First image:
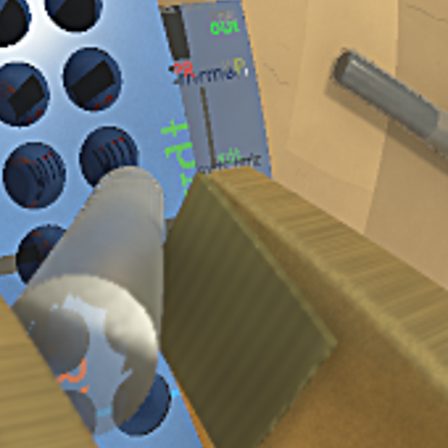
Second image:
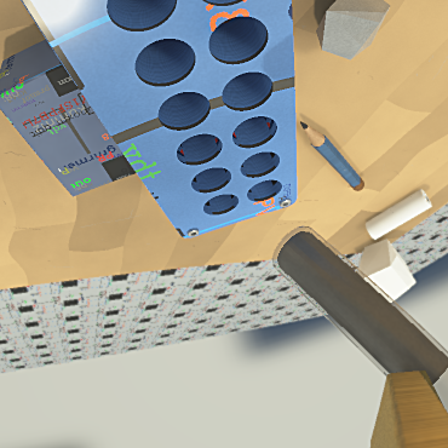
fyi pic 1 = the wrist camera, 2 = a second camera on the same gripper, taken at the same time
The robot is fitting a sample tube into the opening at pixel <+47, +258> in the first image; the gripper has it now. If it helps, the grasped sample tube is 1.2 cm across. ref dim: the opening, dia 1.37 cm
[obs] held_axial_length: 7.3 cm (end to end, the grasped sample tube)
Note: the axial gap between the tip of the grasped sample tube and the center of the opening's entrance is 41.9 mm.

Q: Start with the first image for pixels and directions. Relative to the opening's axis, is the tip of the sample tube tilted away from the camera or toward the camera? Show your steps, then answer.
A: Tip at (128, 205)
50 mm back along its center line: (102, 281)
If it were straight, that would be at (296, 161)
The difference has a component of 182.5 px toward the camera
At about 8.96 px/mm, that's 182.5 / 8.96 = 20.4 mm
Its back end leans asin(20.4 / 50) = 24° that way, so its tip points away from the camera
Final answer: away
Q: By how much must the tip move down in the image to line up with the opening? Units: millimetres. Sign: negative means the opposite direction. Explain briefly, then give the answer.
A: Tip at (128, 205), opening at (47, 258)
Gap along the axis ≈ 41.9 mm
Pushed straight in, it lands at (57, 220)
Its miss has a component of 36.7 px up in the image
Scale that way ≈ 4.99 px/mm
Offset = 36.7 / 4.99 = 7.4 mm
Final answer: 7.4
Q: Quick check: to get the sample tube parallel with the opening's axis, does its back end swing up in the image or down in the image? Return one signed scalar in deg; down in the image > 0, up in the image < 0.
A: -9
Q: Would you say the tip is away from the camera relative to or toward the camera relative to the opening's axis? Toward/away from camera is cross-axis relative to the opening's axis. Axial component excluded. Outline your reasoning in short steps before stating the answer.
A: The first image: tip at (128, 205), opening at (47, 258)
The second image: tip at (290, 245), opening at (247, 92)
Let g be the gap along the axis, d the offset away from the first image's camera, and s the offset downward in the first image
s ≈ -7.4 mm
In the first image it looks 12.8 mm out along the axis: 0.26 g + 0.96 d + 0.08 s = 12.8
In the second image it looks 33.6 mm out along the axis: 0.69 g - 0.19 d - 0.7 s = 33.6
Solving: g = 41.9 mm, d = 2.6 mm
Final answer: away
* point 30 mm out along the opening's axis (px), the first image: (93, 257)
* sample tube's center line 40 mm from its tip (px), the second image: (429, 376)
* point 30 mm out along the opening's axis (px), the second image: (286, 180)
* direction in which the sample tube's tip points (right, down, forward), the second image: [-0.65, -0.66, 0.36]
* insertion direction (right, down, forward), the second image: [-0.30, -0.92, 0.26]
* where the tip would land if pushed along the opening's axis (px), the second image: (239, 113)
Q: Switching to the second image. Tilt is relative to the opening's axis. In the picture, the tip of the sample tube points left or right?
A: left
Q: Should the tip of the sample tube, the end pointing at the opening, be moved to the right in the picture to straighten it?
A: Yes
